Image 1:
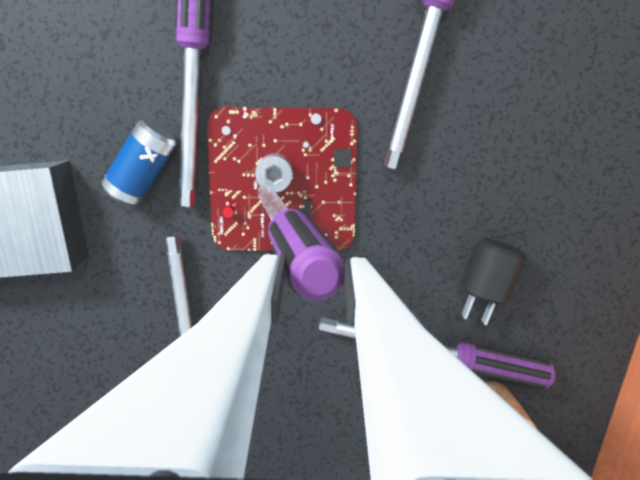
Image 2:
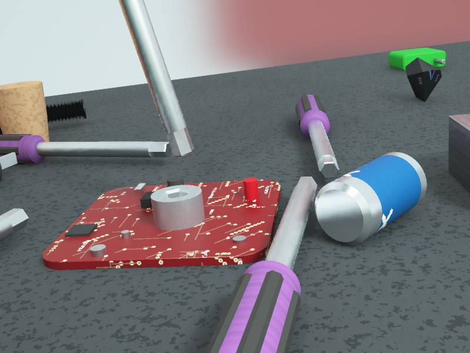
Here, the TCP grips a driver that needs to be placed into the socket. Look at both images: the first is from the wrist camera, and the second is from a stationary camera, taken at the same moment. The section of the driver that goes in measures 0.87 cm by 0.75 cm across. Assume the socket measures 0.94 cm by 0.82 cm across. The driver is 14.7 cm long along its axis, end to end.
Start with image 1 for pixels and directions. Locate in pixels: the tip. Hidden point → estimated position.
(265, 191)
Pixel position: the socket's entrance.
(273, 174)
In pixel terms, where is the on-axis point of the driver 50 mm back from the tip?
(277, 210)
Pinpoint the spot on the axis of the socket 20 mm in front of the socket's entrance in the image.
(270, 181)
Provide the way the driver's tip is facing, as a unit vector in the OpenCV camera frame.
[-0.20, -0.25, 0.95]
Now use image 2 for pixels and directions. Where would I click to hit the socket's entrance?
(176, 193)
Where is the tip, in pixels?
(184, 153)
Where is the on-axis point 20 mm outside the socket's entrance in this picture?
(169, 143)
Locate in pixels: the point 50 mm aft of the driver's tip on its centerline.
(140, 27)
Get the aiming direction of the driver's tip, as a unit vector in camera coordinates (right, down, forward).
[0.30, 0.91, 0.29]
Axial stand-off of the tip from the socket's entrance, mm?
14 mm
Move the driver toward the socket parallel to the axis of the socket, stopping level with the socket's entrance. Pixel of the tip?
(188, 187)
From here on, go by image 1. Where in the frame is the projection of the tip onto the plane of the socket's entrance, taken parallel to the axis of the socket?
(267, 186)
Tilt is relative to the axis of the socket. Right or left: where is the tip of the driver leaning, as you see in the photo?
left
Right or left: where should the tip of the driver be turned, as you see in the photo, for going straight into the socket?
right
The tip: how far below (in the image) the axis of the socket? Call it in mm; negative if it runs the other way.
7
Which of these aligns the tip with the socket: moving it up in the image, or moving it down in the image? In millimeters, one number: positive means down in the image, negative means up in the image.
-7
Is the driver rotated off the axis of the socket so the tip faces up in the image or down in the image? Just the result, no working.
Down
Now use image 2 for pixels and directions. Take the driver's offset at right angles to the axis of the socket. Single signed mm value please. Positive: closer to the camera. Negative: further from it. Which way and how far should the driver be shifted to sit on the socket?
6
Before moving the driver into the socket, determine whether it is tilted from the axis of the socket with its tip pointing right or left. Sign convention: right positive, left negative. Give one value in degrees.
12
